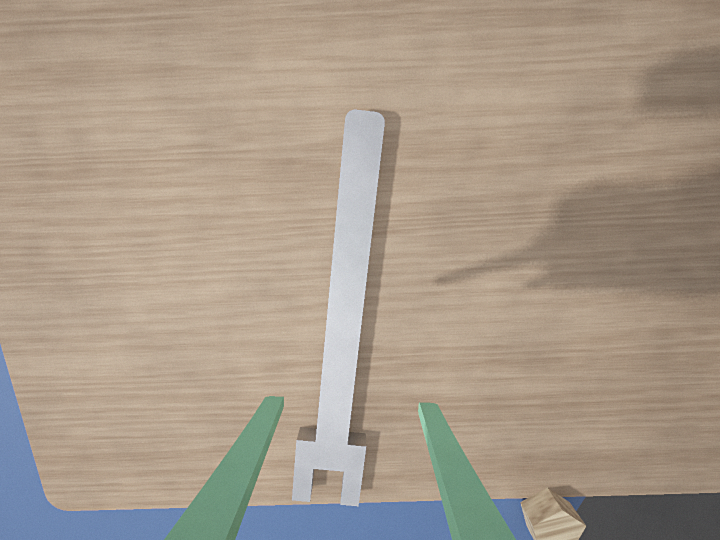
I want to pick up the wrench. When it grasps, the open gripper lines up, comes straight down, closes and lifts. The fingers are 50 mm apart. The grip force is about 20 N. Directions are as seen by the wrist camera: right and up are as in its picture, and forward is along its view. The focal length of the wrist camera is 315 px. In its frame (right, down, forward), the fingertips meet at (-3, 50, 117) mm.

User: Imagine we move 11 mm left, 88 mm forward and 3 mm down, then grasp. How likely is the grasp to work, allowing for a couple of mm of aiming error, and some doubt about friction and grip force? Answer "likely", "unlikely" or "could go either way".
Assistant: could go either way

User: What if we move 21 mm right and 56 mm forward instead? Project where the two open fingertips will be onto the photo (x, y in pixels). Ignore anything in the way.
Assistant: (347, 358) and (438, 362)

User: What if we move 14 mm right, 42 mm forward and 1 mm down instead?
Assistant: (332, 367) and (430, 371)

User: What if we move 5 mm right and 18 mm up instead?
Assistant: (297, 351) and (431, 357)

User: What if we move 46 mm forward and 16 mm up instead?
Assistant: (305, 333) and (402, 337)

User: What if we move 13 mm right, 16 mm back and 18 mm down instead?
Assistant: (312, 476) and (467, 483)

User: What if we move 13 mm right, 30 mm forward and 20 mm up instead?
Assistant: (326, 332) and (433, 336)

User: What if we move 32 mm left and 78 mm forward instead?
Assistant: (263, 348) and (343, 351)
